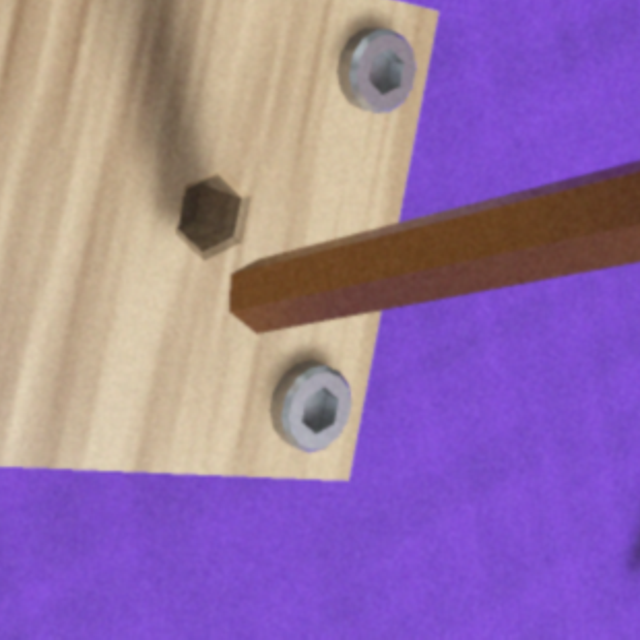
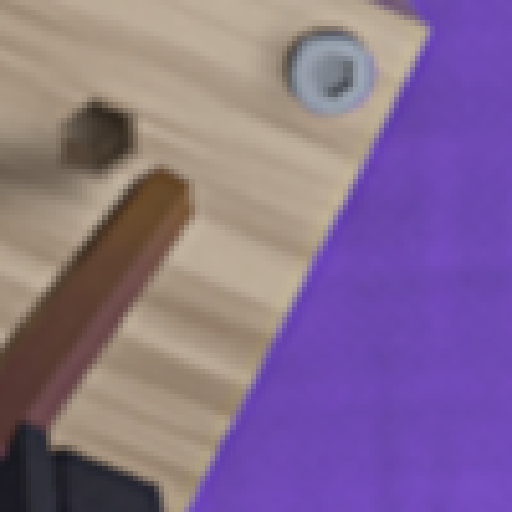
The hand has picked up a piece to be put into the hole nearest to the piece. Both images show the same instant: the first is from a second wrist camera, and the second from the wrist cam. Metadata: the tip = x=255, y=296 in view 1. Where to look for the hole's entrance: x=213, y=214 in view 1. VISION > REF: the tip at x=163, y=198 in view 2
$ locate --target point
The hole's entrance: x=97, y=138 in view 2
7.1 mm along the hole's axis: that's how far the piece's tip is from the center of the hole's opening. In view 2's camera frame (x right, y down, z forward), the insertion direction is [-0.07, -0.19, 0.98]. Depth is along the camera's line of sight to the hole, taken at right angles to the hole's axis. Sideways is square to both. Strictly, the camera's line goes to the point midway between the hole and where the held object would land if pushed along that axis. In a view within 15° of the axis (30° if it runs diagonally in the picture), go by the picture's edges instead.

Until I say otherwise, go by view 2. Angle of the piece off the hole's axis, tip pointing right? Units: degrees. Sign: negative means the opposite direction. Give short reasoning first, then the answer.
Tip at x=163, y=198
30 mm back along its center line: x=55, y=345
If it were straight, that would be at x=231, y=381
The difference has a component of 154.8 px left
At about 17.32 px/mm, that's 154.8 / 17.32 = 8.9 mm
Its tail end leans asin(8.9 / 30) = 17° that way, so its tip points right
=> 17
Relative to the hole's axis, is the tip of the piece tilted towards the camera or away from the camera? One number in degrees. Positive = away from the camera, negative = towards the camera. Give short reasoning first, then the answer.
Tip at x=163, y=198
30 mm back along its center line: x=55, y=345
If it were straight, that would be at x=231, y=381
The difference has a component of 78.8 px towards the camera
At about 16.16 px/mm, that's 78.8 / 16.16 = 4.9 mm
Its tail end leans asin(4.9 / 30) = 9° that way, so its tip points away from the camera
=> 9
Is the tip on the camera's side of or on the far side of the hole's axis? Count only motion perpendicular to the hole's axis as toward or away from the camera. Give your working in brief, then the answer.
View 2: tip at x=163, y=198, hole at x=97, y=138
View 1: tip at x=255, y=296, hole at x=213, y=214
Let g be the gap along the axis, d the offset away from view 2's camera, and s the offset to the right in view 2
s ≈ 2.9 mm
In view 2 it looks 5.2 mm out along the axis: 0.34 g + 0.94 d - 0.02 s = 5.2
In view 1 it looks 4.4 mm out along the axis: 0.56 g - 0.49 d + 0.66 s = 4.4
Solving: g = 7.1 mm, d = 3.0 mm
=> Far side
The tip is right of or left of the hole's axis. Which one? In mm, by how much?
Right, 2.9 mm
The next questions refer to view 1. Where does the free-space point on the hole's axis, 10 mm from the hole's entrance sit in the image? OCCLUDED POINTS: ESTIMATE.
x=294, y=243
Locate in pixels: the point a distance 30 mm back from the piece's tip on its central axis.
x=550, y=230
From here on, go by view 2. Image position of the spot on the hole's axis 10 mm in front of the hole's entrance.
x=113, y=187
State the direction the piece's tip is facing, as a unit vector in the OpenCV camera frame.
[0.27, -0.12, 0.96]
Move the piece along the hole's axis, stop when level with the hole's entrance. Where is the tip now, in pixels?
x=150, y=163
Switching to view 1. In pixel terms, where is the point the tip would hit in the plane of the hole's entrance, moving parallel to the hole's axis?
x=199, y=273
